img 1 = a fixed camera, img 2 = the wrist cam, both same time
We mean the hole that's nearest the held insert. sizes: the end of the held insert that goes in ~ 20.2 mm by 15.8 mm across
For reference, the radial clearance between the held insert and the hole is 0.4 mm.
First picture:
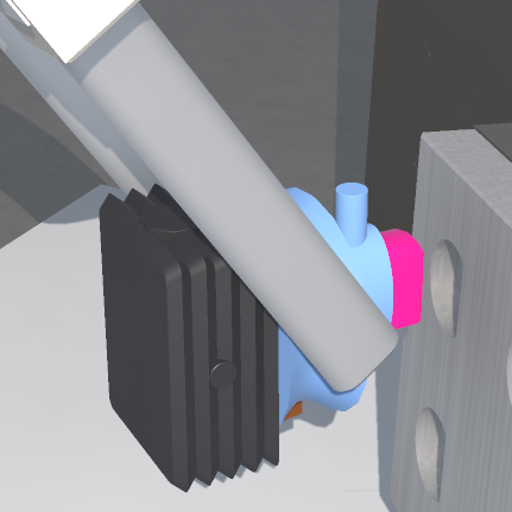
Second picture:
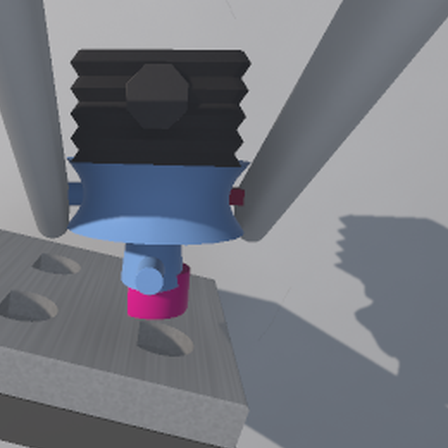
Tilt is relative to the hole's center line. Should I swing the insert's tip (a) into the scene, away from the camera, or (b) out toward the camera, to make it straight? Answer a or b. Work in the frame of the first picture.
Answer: b
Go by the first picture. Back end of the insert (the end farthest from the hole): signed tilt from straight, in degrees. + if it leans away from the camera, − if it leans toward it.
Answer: -8°
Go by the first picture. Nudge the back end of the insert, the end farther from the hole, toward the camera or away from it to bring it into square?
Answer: Away from it
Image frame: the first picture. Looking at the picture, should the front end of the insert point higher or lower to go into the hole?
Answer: lower
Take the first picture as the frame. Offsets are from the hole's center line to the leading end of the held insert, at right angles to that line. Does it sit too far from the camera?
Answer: No.
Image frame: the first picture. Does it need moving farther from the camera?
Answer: Yes.
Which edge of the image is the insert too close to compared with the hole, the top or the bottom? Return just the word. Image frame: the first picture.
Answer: top
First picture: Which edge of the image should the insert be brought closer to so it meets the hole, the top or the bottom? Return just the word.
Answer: bottom
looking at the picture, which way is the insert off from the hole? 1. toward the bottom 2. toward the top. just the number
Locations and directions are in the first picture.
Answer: 2
